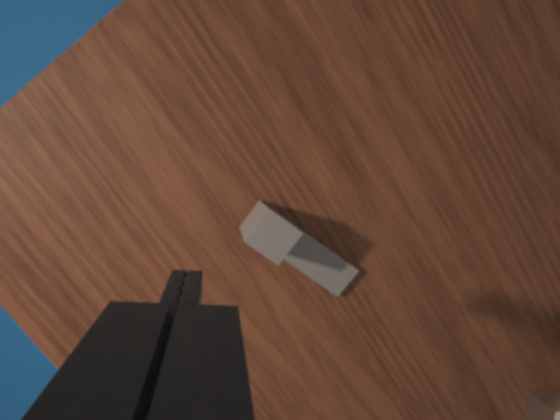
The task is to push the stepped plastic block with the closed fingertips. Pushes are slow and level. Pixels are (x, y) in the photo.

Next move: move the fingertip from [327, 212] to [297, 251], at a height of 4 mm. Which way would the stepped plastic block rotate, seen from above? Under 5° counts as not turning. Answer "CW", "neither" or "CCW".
CW

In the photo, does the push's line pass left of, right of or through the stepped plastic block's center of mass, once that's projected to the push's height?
Right of it

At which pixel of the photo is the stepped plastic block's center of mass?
[281, 238]

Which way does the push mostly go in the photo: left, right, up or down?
down
